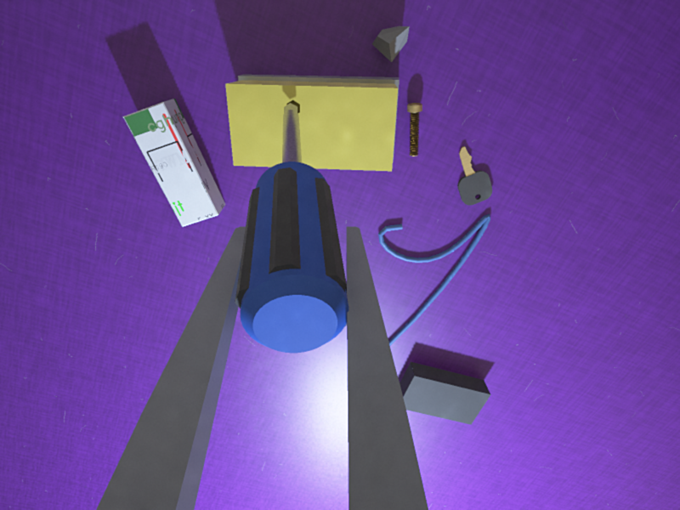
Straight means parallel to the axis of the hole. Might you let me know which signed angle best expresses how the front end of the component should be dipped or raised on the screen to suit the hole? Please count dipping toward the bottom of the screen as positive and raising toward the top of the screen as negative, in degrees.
+11°
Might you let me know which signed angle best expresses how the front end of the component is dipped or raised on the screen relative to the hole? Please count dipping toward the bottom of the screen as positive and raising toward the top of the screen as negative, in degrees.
-11°
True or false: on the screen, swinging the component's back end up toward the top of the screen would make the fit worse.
False
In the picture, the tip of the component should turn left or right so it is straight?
right
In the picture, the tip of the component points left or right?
left
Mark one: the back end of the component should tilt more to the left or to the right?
left
